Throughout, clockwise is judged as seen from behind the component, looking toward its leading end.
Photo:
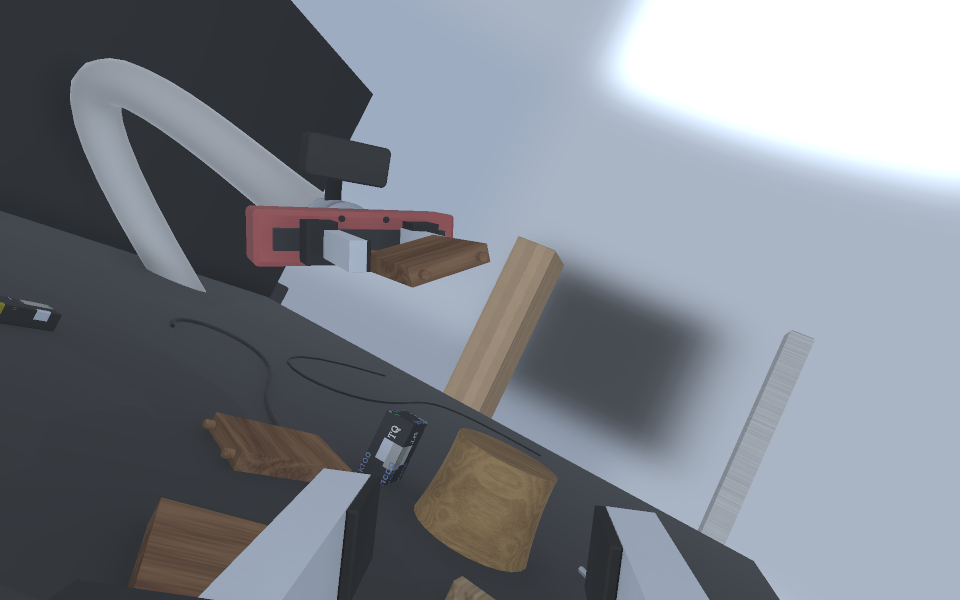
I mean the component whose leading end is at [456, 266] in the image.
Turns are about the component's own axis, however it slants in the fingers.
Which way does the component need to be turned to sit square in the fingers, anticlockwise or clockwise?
Anticlockwise
